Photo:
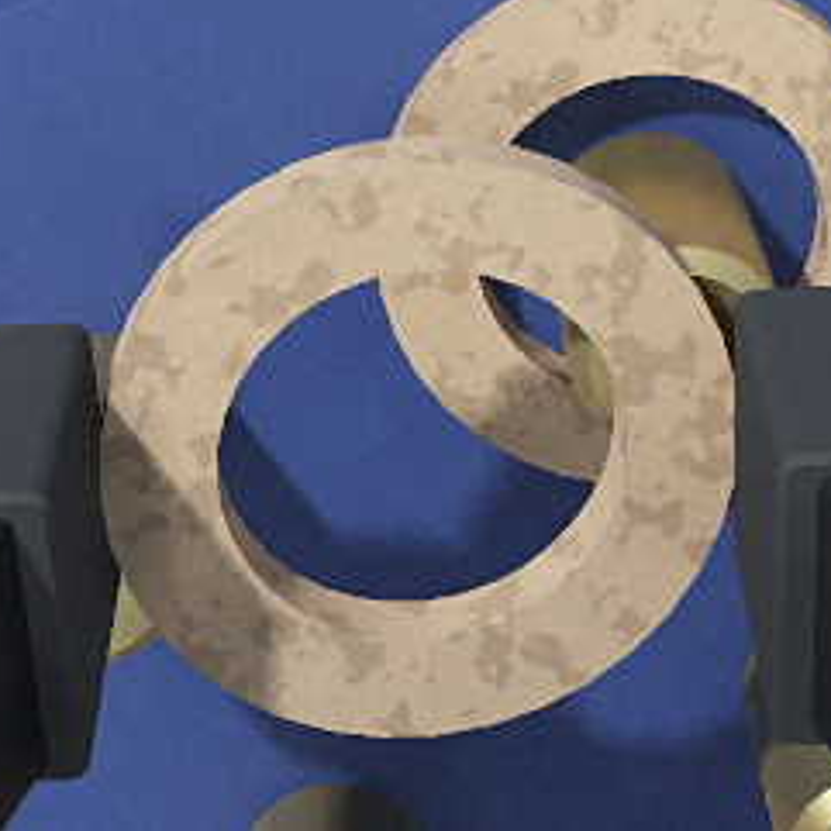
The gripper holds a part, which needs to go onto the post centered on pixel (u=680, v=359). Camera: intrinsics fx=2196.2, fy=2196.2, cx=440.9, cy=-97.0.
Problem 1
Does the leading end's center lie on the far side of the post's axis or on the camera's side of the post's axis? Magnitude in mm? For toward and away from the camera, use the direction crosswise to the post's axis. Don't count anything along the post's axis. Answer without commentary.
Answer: 1.2 mm to the far side
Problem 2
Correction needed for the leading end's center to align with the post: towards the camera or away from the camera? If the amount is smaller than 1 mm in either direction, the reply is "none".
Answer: towards
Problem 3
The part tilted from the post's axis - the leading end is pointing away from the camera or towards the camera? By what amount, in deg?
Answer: 1.1° towards
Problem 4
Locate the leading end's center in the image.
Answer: [416, 425]
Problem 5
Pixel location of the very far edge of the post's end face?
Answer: [689, 440]
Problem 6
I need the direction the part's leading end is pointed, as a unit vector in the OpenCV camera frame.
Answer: [-0.12, -0.27, 0.95]
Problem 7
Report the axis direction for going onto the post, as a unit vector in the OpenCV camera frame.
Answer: [-0.01, -0.27, 0.96]
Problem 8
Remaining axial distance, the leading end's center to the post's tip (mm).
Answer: 2.4 mm
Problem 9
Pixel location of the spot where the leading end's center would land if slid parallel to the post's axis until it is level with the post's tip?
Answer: [416, 408]
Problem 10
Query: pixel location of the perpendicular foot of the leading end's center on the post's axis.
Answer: [685, 376]
